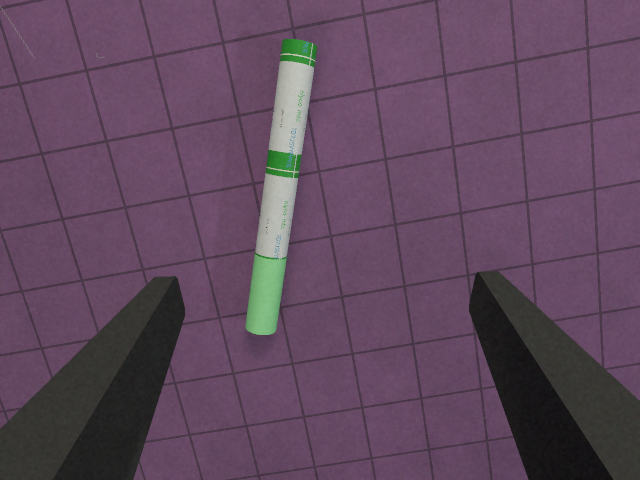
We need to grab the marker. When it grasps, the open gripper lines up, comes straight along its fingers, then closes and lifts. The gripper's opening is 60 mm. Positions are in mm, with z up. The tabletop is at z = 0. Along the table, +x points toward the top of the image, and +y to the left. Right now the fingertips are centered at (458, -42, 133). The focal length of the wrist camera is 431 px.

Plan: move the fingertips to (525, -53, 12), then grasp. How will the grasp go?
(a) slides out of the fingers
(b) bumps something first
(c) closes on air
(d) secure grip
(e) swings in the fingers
b
